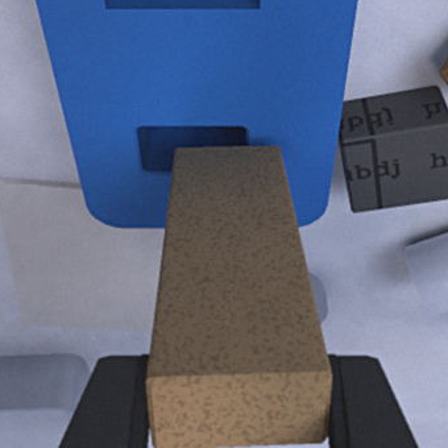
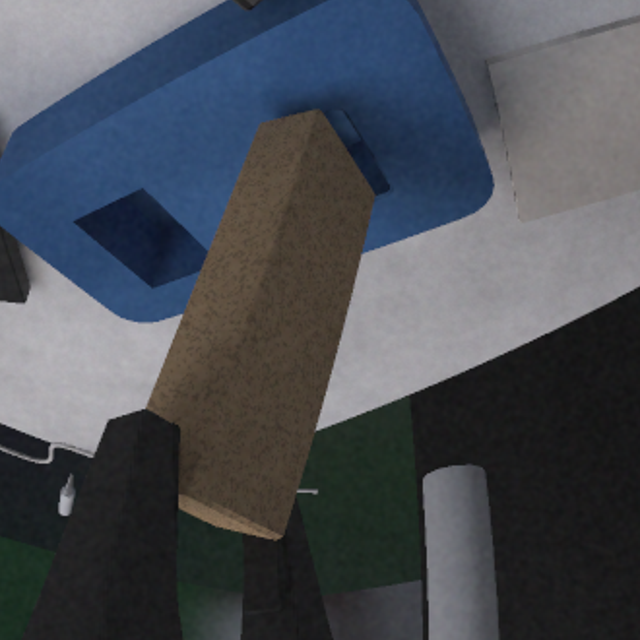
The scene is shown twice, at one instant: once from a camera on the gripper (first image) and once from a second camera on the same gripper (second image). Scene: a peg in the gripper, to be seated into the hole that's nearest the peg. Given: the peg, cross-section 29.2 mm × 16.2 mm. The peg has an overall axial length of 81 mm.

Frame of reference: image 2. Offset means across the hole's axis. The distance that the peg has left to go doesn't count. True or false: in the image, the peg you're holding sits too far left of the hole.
True
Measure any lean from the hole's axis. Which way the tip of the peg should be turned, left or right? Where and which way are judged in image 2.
It should be turned to the left.
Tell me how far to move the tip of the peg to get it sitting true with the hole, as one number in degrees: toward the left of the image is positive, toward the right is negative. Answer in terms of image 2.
16°
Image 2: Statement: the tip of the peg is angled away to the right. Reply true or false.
true
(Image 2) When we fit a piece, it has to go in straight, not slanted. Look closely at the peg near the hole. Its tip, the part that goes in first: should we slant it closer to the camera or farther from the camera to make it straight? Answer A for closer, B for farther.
B
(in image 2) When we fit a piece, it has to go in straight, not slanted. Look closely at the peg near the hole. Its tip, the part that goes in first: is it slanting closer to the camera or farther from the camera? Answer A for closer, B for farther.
A
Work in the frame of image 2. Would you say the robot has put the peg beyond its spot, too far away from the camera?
No
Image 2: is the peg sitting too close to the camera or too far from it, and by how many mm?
too close to the camera, 9.7 mm
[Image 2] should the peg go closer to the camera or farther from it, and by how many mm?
farther from the camera, 9.7 mm
